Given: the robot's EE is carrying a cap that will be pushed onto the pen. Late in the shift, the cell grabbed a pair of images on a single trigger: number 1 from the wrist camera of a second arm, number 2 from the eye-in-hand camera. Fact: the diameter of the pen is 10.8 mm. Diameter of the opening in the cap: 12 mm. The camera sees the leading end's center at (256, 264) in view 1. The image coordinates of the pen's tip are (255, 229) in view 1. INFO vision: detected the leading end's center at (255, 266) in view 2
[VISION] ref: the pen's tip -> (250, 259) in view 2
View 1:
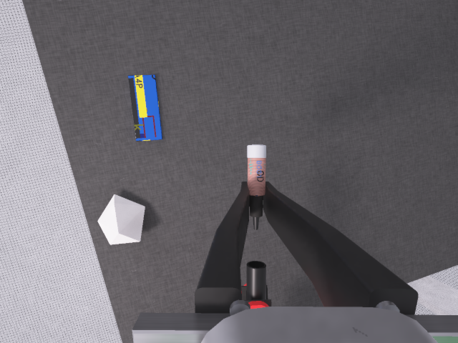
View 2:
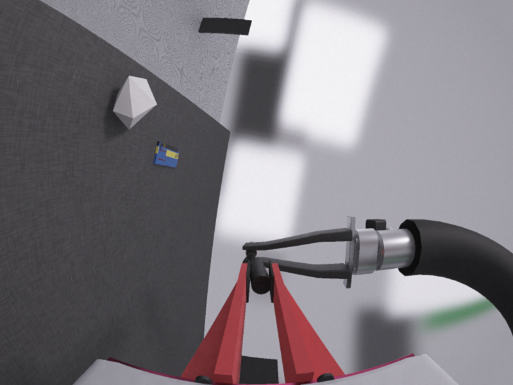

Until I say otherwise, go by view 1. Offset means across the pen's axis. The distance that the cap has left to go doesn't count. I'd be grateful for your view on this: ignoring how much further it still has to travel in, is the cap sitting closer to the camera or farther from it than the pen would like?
closer
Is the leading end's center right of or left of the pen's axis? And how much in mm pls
1 mm right
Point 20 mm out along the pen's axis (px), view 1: (255, 254)
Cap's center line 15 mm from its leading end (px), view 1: (256, 284)
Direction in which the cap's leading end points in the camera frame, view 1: [0.01, -1.00, 0.01]
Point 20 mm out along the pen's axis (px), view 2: (250, 264)
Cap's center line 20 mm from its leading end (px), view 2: (257, 272)
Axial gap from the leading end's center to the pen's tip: 26 mm
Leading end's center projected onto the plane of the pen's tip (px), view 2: (255, 259)
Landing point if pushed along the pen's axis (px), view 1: (256, 231)
